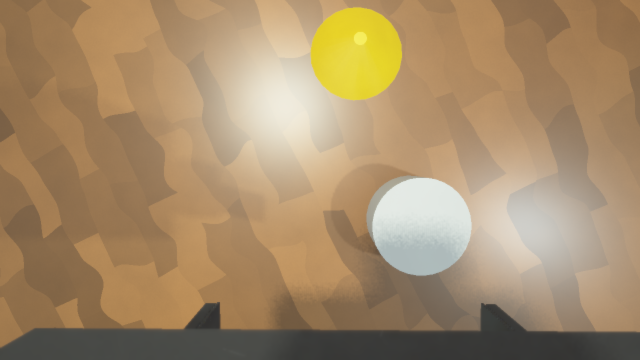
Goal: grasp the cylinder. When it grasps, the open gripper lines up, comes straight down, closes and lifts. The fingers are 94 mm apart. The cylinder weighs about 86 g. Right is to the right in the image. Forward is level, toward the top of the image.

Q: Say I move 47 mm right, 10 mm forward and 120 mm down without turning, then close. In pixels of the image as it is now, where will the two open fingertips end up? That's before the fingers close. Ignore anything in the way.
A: (339, 231) and (477, 232)

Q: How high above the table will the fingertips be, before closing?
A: 7 mm

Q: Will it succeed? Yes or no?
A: Yes

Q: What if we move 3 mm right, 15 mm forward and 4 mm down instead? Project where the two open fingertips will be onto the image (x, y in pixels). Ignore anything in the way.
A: (229, 279) and (484, 280)

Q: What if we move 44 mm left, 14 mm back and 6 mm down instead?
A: (111, 349) and (356, 350)

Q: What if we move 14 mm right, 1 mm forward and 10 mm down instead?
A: (263, 309) and (506, 310)

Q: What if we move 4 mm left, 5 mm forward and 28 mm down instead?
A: (228, 282) and (443, 283)
